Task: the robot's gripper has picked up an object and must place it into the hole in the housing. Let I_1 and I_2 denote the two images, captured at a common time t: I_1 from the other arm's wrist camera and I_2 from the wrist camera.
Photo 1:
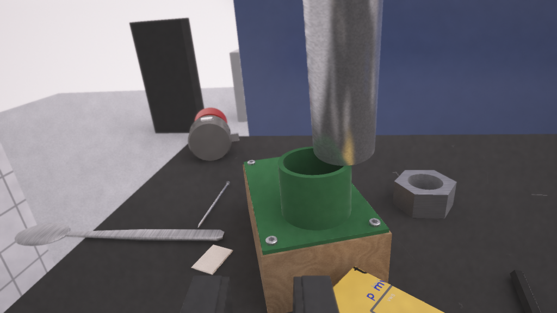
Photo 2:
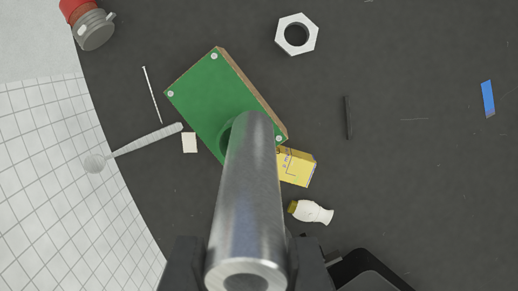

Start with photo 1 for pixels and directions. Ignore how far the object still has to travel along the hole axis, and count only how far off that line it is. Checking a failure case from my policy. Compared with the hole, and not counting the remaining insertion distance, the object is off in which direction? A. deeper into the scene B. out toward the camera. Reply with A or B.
A

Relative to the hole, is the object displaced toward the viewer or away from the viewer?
Away from the viewer

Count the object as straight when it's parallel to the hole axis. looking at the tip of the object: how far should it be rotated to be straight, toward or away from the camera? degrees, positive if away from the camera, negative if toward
-11°
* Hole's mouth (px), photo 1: (314, 160)
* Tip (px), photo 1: (343, 147)
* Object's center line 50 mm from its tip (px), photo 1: (342, 57)
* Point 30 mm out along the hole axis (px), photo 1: (312, 105)
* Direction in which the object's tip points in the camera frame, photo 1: [0.12, 0.81, 0.57]
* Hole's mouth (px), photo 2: (239, 145)
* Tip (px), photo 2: (252, 129)
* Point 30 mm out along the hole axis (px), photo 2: (234, 157)
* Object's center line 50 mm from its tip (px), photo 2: (251, 162)
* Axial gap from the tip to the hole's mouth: 3 mm
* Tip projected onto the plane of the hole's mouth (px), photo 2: (253, 128)
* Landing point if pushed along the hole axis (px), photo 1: (343, 153)
